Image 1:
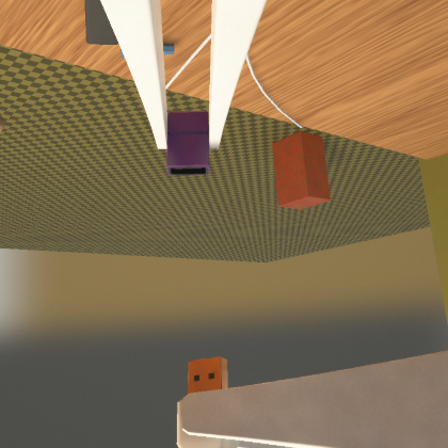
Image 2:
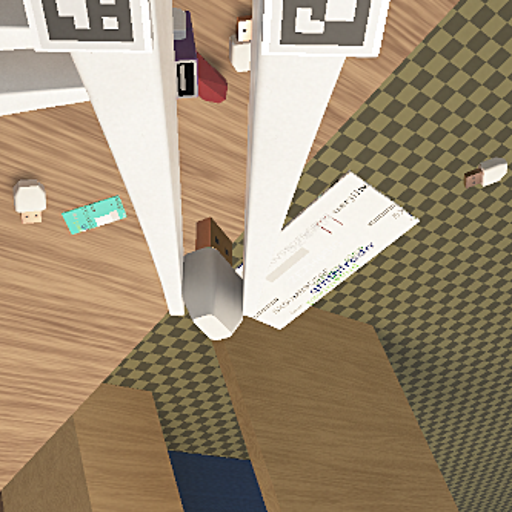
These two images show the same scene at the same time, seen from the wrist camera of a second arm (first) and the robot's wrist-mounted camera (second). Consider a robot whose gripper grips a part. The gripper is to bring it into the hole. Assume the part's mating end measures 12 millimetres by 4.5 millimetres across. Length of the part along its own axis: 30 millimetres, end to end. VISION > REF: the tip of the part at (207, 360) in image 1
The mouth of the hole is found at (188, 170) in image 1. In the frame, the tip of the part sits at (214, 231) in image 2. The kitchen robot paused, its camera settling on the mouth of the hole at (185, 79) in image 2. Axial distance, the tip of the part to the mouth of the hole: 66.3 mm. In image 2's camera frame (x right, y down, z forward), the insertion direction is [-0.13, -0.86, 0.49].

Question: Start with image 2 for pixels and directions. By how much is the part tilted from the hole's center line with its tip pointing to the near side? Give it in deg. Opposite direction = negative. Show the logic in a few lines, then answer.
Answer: Tip at (214, 231)
30 mm back along its center line: (212, 327)
If it were straight, that would be at (228, 326)
The difference has a component of 0.7 px to the near side
At about 2.18 px/mm, that's 0.7 / 2.18 = 0.3 mm
Its rear end leans asin(0.3 / 30) = 1° that way, so its tip points to the far side
Final answer: -1
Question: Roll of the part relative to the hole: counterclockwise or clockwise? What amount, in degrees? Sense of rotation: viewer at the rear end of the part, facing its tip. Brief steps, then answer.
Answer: Across its tip, its midline runs from (207, 234) to (222, 229)
Matched to the hole, that would run from (206, 231) to (223, 231)
So it's rolled about 29° counterclockwise
Final answer: Counterclockwise, 29 degrees
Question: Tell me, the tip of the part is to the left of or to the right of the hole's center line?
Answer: Right
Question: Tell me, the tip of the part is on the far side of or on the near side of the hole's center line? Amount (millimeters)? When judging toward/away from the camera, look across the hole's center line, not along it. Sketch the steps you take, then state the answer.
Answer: Image 2: tip at (214, 231), hole at (185, 79)
Image 1: tip at (207, 360), hole at (188, 170)
Let g be the gap along the axis, d the offset away from image 2's camera, and s the offset to the right in image 2
s ≈ 1.9 mm
In image 2 it looks 38.5 mm out along the axis: 0.65 g + 0.76 d = 38.5
In image 1 it looks 6.3 mm across the axis (right is positive): -0.99 d + 0.13 s = 6.3
Solving: g = 66.4 mm, d = -6.1 mm
Final answer: Near side, 6.1 mm
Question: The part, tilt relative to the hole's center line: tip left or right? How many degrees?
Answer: Right, 7 degrees
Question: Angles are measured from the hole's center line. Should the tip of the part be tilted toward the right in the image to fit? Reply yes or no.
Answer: no
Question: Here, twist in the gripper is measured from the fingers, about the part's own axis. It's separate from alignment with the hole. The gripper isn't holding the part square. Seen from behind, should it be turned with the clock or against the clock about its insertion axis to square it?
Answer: It should be turned with the clock.
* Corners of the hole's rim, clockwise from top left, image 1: (170, 168), (205, 167), (205, 173), (171, 174)
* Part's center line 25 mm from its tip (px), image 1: (208, 445)
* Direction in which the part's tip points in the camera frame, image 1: [0.00, -0.85, 0.52]
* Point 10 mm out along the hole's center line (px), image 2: (188, 102)
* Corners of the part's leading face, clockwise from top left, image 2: (195, 221), (210, 215), (232, 242), (218, 246)
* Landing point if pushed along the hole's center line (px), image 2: (189, 62)
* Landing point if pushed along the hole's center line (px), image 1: (205, 172)
